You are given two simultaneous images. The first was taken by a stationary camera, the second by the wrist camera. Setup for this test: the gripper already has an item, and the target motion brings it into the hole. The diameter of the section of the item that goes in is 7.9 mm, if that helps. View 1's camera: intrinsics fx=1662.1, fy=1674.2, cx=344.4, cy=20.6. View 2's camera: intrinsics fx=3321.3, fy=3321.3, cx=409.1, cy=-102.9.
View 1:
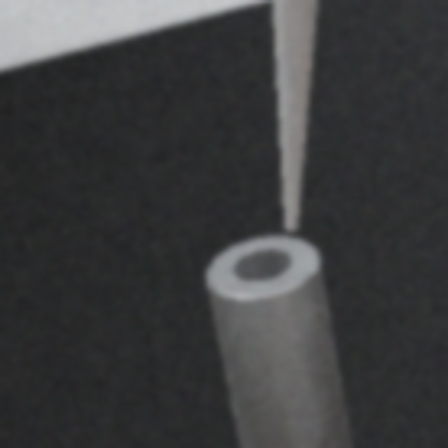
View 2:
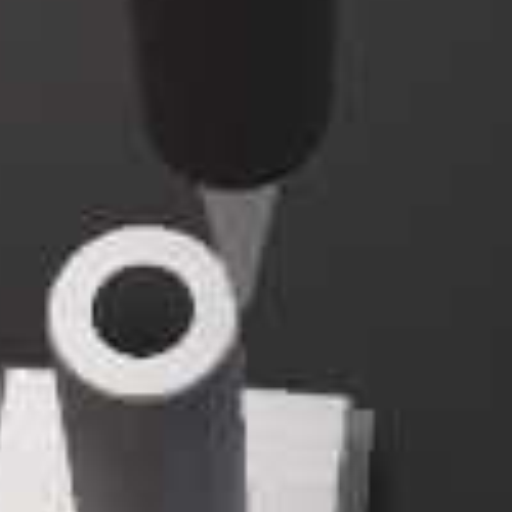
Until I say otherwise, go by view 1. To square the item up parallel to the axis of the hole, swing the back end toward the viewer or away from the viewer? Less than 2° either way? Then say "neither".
away
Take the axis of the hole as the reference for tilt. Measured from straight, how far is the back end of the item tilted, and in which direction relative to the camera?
7°, toward the camera
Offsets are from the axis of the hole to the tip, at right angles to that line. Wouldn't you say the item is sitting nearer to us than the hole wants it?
No
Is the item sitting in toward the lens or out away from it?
out
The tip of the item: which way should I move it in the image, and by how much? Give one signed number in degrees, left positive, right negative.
-9°
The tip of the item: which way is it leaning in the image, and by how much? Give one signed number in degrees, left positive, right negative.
9°
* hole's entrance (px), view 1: (262, 265)
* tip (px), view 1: (291, 227)
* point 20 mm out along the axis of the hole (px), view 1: (238, 139)
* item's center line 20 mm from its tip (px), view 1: (293, 108)
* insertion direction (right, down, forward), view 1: [0.14, 0.92, 0.38]
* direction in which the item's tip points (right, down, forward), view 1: [-0.03, 0.88, 0.47]
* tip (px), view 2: (241, 297)
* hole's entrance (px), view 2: (142, 310)
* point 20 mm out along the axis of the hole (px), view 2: (132, 201)
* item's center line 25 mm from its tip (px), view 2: (239, 218)
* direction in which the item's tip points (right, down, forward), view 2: [-0.04, 0.35, 0.93]
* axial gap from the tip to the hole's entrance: 2 mm
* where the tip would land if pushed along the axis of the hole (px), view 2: (242, 305)
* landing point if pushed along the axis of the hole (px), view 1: (293, 236)
